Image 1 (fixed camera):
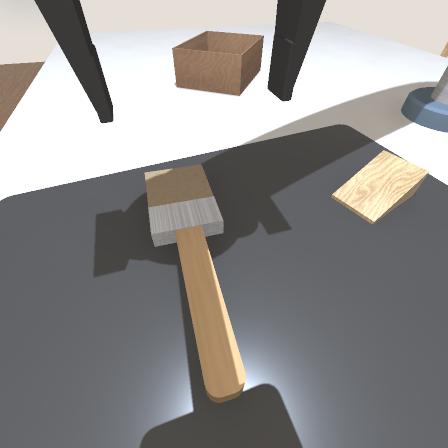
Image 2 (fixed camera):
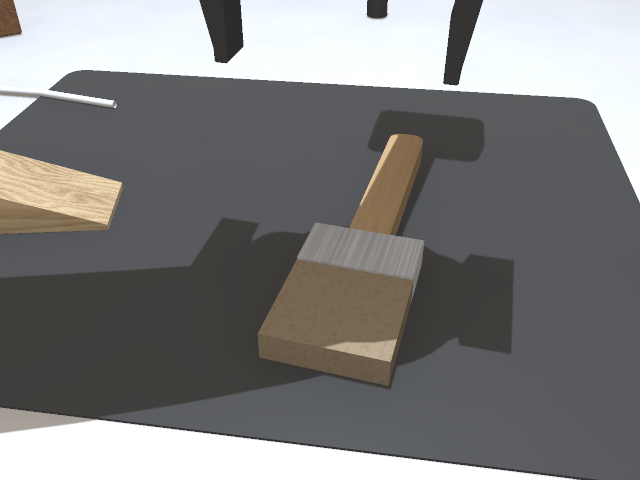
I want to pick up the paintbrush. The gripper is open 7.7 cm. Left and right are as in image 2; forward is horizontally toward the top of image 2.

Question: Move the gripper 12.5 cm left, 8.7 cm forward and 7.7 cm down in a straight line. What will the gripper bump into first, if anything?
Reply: Nothing
